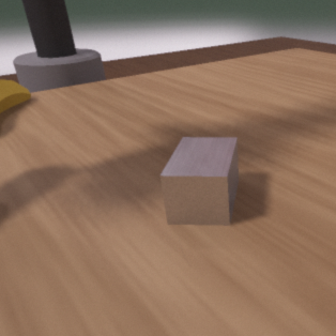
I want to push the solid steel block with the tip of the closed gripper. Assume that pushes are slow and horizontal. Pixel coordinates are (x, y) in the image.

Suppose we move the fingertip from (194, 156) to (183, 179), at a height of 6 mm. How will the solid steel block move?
It slides, and turns counterclockwise by about 25° (seen from above).

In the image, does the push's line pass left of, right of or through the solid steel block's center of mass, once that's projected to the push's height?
Left of it

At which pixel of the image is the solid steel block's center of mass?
(204, 178)

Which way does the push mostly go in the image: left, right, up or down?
down
